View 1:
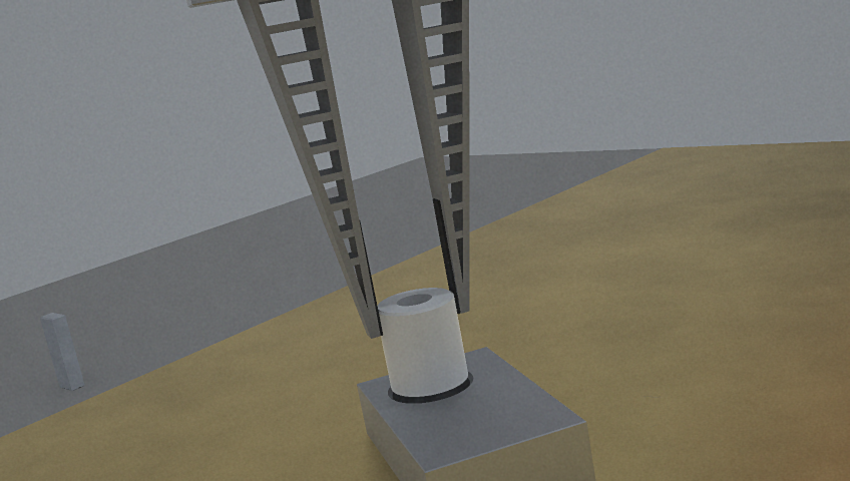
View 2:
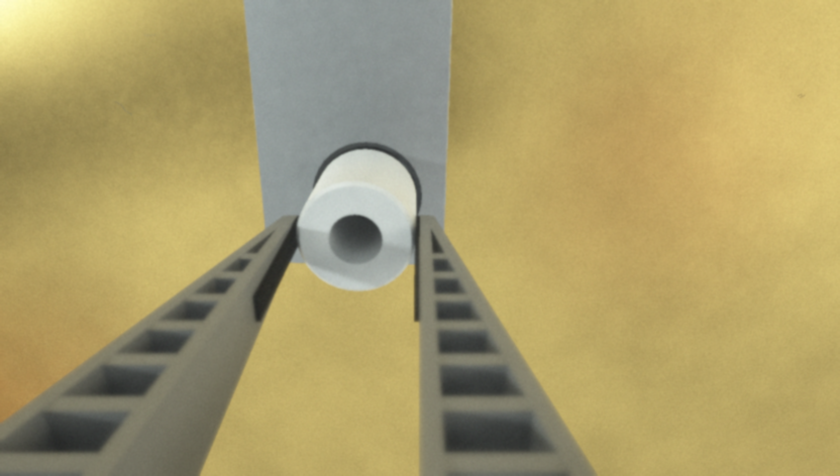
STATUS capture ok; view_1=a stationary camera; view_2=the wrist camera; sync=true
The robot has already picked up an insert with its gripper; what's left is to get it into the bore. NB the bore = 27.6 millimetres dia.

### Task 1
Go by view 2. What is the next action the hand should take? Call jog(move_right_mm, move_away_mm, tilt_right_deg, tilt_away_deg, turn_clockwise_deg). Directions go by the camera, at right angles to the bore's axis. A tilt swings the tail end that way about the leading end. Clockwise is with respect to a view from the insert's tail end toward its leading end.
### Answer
jog(0.0, 0.0, 0, 0, 0)
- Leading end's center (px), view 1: (429, 380)
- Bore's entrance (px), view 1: (430, 384)
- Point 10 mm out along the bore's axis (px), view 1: (425, 358)
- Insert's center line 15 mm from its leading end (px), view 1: (421, 340)
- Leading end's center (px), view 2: (366, 197)
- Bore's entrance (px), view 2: (367, 195)
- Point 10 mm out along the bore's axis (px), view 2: (364, 207)
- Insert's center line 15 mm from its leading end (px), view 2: (361, 217)
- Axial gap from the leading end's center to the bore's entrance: 1.7 mm
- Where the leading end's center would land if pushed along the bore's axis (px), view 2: (367, 195)
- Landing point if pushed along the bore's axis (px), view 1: (430, 384)
